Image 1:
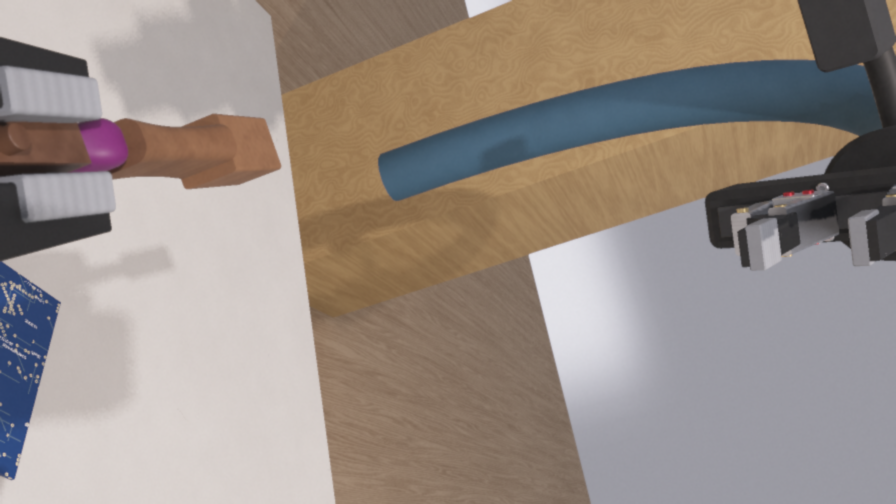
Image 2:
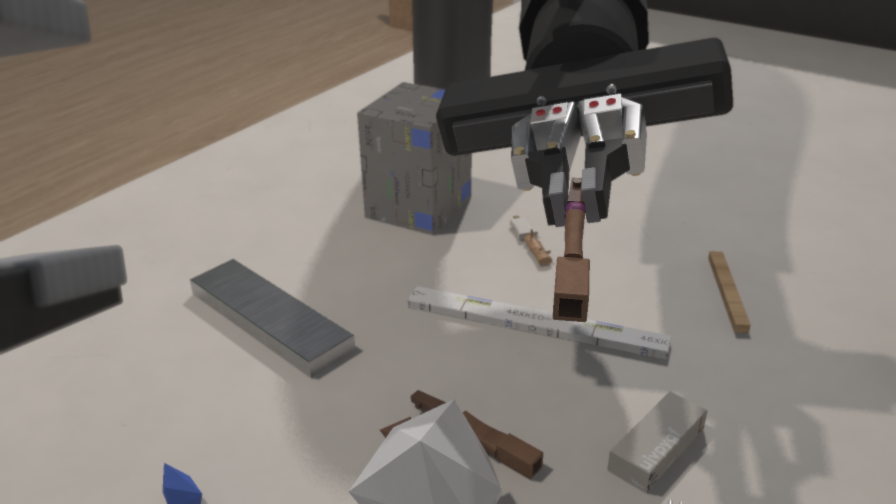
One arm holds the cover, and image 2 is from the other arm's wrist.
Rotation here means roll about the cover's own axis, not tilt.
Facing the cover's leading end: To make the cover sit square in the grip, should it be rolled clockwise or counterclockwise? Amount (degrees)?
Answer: 13 deg counterclockwise

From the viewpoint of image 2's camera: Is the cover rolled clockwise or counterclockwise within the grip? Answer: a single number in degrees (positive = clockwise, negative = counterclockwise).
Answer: 13

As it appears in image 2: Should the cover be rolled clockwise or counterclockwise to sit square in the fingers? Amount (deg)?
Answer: 13 deg counterclockwise

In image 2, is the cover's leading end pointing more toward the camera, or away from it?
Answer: toward

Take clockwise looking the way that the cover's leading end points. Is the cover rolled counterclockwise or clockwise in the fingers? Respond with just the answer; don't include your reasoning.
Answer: counterclockwise
